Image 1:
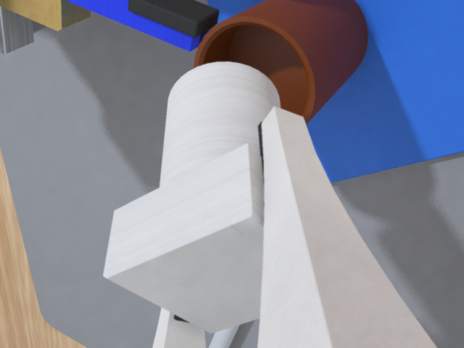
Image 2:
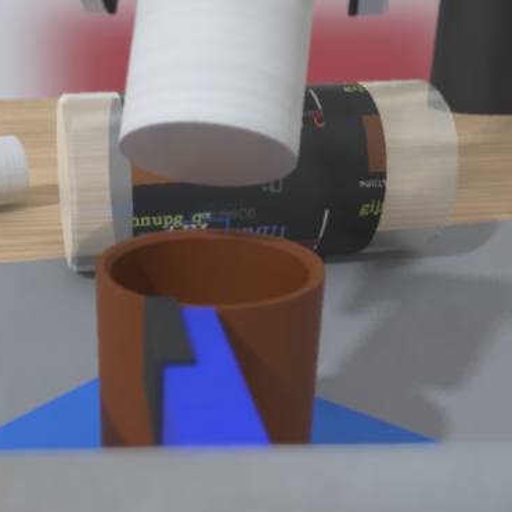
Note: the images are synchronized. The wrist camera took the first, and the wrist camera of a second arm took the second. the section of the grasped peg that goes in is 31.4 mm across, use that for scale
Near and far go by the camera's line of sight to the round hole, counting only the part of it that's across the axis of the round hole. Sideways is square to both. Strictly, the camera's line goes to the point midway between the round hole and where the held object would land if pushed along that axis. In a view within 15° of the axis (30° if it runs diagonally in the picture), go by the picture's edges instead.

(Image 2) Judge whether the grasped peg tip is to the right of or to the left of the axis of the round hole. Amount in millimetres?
Left, 1 mm
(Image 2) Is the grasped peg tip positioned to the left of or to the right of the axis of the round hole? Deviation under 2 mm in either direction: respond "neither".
neither
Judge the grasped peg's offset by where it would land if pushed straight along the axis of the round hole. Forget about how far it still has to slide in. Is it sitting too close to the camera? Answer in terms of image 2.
No
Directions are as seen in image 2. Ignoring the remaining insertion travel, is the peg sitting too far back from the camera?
Yes.
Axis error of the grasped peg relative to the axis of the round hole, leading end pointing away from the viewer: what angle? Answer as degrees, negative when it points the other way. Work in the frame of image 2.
-33
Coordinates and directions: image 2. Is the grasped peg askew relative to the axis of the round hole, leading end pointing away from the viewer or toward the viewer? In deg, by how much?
Toward, 33 degrees
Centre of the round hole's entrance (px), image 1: (250, 85)
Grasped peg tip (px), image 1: (224, 108)
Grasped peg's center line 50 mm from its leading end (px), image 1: (227, 265)
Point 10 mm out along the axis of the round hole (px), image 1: (235, 96)
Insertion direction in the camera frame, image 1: [0.47, -0.47, 0.74]
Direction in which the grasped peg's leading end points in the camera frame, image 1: [-0.02, -0.75, 0.66]
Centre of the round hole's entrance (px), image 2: (208, 263)
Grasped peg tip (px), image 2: (206, 156)
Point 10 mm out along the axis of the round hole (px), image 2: (210, 211)
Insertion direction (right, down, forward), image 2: [0.02, 0.91, 0.42]
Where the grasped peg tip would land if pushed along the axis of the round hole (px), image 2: (204, 261)
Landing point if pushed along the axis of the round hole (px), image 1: (254, 85)
